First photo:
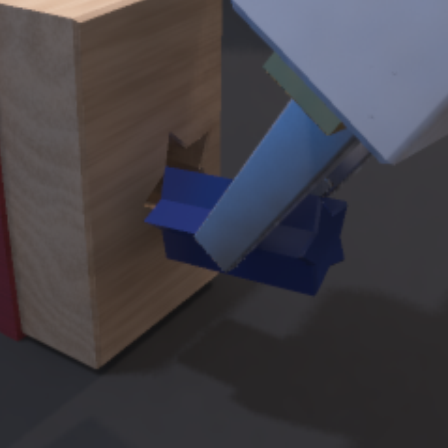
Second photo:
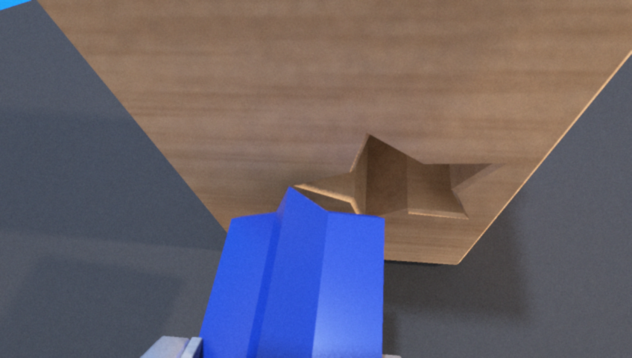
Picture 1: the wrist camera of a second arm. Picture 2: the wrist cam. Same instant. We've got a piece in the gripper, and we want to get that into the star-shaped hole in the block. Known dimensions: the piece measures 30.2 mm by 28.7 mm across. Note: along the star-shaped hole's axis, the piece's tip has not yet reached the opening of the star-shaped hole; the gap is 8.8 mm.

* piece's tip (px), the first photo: [173, 208]
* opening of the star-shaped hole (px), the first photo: [182, 180]
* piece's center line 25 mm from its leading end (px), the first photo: [237, 223]
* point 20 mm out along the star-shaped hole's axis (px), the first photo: [231, 196]
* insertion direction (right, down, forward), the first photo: [-0.84, -0.27, 0.46]
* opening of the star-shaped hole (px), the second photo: [396, 190]
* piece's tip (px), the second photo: [310, 226]
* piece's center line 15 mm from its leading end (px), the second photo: [300, 301]
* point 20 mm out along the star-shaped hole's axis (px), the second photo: [396, 289]
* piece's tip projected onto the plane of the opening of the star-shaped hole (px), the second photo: [315, 187]
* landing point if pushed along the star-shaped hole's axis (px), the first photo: [151, 201]
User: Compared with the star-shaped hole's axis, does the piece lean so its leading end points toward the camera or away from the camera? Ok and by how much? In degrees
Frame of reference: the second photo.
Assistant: 7° away
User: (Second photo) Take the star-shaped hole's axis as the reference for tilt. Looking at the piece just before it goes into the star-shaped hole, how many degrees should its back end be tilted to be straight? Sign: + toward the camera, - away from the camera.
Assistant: -7°
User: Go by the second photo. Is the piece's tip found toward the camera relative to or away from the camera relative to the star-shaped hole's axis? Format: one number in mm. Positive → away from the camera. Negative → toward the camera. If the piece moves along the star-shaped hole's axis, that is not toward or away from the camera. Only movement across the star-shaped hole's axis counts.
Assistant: 1
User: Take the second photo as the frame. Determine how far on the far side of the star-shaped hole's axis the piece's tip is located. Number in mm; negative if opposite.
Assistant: 1
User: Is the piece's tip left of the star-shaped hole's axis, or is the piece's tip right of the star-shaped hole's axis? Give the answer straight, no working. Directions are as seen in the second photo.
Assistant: left
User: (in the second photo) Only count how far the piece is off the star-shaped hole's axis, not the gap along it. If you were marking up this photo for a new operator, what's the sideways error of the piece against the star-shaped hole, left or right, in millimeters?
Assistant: Left, 17 mm
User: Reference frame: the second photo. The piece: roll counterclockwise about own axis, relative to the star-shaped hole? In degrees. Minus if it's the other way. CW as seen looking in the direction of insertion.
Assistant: -10
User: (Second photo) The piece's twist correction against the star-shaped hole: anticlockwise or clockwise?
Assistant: The twist correction is anticlockwise.
